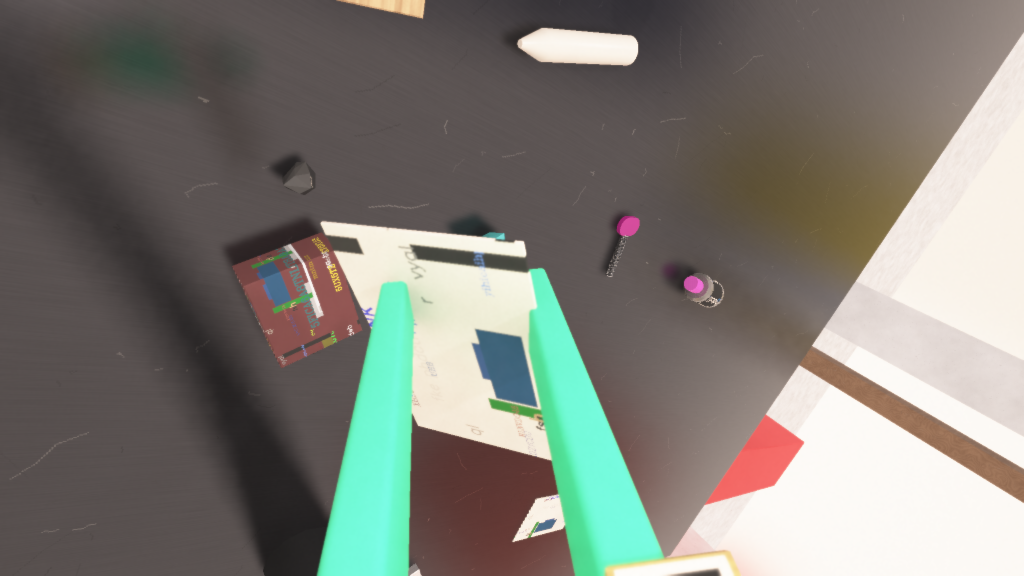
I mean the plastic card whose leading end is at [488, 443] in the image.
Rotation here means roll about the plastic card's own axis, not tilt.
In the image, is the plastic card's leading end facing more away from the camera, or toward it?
away
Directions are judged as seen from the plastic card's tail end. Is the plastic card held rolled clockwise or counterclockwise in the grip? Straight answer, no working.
clockwise
